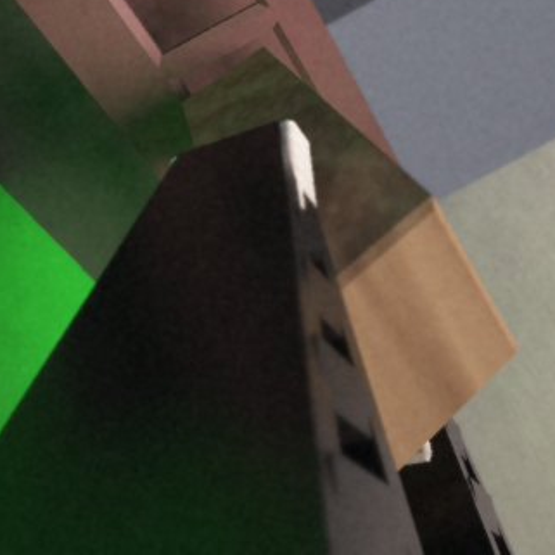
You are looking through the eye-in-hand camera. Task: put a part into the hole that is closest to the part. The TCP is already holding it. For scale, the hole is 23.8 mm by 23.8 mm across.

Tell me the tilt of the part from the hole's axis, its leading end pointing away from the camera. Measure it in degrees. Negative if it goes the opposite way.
+14
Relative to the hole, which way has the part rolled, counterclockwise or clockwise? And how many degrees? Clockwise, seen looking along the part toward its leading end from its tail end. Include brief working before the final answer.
Across its leading end, its midline runs from (209,138) to (282,85)
Matched to the hole, that would run from (209,138) to (282,85)
So it's rolled about 0°
Answer: 0°
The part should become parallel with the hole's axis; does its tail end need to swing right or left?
left
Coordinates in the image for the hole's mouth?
(251,95)
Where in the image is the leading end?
(246,111)
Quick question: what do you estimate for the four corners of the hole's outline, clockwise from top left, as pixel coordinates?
(179,82), (273,31), (317,107), (230,154)
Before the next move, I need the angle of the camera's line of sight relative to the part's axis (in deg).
26°
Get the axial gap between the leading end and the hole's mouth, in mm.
5.2 mm
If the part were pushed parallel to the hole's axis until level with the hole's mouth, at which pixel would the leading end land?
(244,96)
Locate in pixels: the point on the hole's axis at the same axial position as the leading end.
(254,109)
